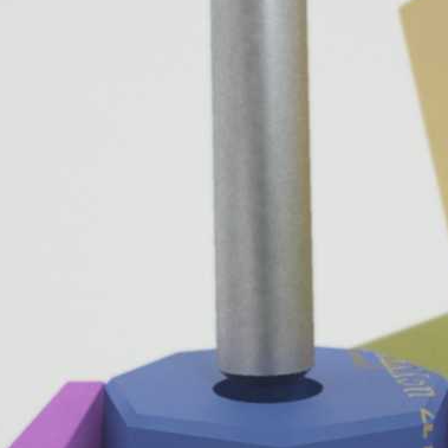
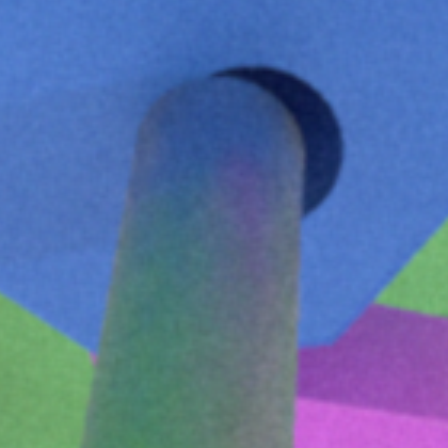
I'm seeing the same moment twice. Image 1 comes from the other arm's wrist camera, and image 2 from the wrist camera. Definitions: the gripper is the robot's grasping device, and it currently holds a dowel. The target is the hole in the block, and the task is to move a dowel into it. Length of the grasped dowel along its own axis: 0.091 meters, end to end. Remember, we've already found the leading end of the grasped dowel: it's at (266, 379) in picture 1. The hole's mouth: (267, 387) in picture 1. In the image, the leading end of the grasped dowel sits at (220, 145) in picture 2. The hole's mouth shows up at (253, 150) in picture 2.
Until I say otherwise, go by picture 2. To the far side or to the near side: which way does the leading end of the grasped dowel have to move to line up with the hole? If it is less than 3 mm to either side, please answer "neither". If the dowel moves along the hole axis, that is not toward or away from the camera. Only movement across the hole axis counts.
neither
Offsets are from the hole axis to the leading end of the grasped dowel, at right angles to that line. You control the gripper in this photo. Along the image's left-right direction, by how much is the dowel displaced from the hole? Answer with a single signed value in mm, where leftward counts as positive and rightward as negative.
+2.8 mm
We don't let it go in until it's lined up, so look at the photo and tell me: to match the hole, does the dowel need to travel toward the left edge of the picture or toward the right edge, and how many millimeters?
Toward the right edge, 2.8 mm
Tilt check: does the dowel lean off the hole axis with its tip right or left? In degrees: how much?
right, 2°
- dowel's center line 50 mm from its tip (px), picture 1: (259, 26)
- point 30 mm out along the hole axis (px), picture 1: (267, 166)
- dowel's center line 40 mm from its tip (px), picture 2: (195, 378)
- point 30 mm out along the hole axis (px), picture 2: (258, 313)
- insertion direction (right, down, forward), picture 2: [-0.10, -0.51, 0.85]
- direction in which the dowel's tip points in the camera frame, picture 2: [-0.05, -0.52, 0.85]
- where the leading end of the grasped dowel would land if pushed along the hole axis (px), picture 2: (220, 144)
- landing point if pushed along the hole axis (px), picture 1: (266, 381)
